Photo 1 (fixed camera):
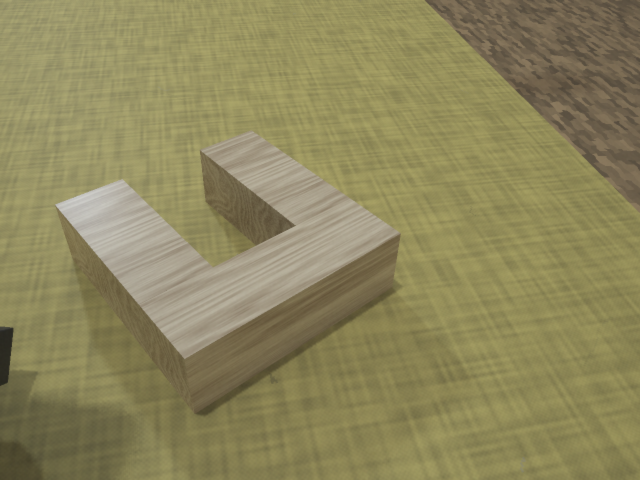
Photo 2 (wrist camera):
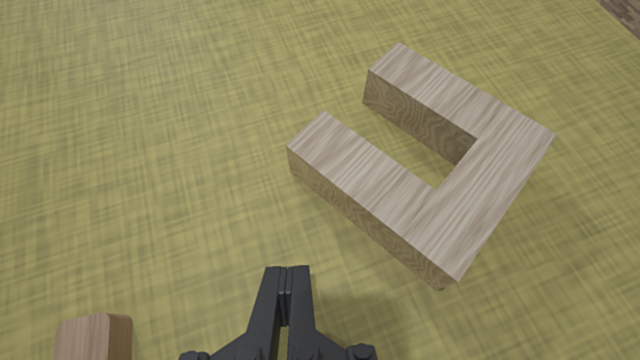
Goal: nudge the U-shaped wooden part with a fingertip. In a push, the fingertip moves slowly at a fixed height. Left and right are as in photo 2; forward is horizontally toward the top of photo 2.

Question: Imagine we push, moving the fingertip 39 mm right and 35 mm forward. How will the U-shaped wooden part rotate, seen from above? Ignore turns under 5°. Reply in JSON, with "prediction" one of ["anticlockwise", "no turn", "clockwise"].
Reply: {"prediction": "no turn"}
